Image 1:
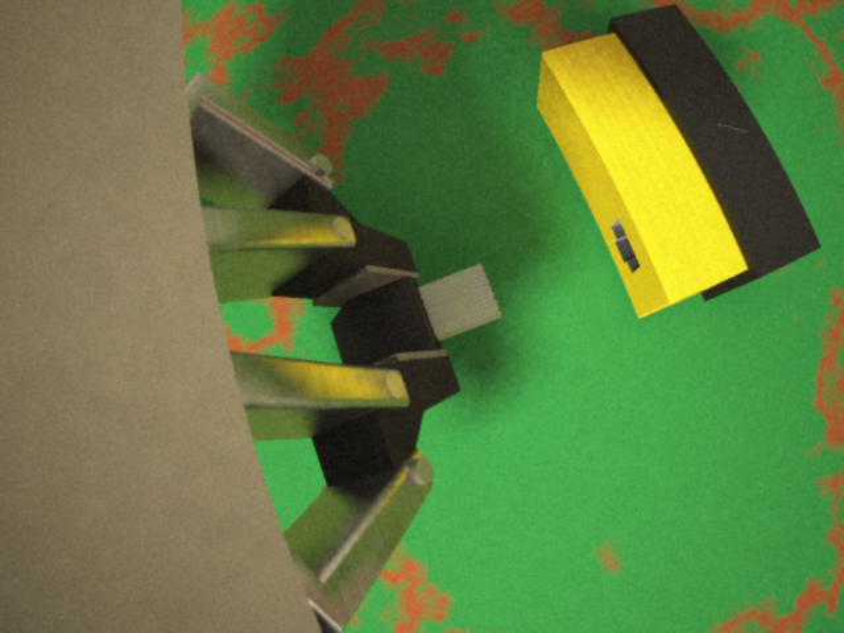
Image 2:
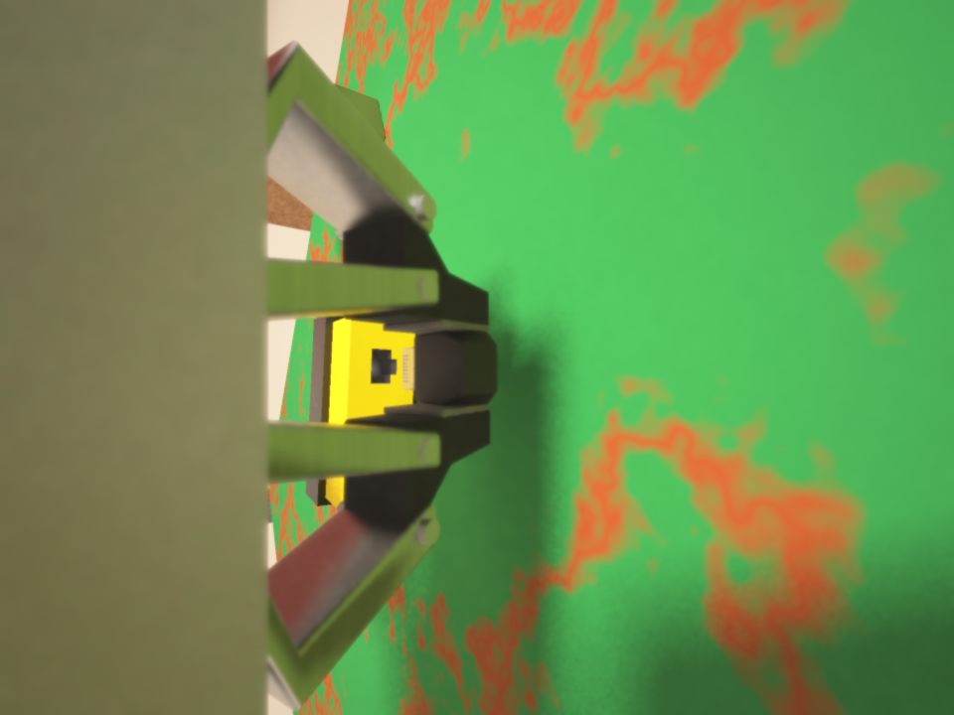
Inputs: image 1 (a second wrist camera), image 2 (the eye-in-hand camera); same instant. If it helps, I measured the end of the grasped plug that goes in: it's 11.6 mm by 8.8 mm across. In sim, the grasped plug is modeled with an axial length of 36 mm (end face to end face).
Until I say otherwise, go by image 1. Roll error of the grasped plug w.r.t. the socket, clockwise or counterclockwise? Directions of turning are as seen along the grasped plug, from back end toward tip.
counterclockwise
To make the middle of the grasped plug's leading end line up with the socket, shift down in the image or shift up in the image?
down
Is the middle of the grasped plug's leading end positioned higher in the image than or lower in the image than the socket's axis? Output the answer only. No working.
higher
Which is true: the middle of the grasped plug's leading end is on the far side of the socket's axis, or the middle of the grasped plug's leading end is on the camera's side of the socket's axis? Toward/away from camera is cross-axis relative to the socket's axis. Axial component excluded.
camera's side
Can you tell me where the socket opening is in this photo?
(625, 246)
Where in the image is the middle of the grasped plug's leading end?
(491, 290)
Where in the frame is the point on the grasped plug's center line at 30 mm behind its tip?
(366, 338)
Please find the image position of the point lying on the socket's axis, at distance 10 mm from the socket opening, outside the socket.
(588, 260)
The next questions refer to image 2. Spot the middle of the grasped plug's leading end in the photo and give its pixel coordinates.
(412, 368)
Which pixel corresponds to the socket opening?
(381, 366)
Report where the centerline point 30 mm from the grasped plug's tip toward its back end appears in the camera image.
(466, 367)
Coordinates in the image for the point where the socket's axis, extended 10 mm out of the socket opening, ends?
(391, 366)
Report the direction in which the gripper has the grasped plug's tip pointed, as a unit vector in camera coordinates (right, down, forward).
[-0.54, 0.03, 0.84]
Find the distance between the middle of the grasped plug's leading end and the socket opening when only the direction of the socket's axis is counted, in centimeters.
3.37 cm
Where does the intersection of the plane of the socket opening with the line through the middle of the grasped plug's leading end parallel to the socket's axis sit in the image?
(373, 369)
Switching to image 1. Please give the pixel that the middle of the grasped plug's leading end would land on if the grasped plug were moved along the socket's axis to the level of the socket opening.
(626, 238)
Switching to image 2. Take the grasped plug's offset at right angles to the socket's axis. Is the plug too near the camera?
Yes
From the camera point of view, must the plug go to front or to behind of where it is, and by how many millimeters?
To behind, 2.9 mm
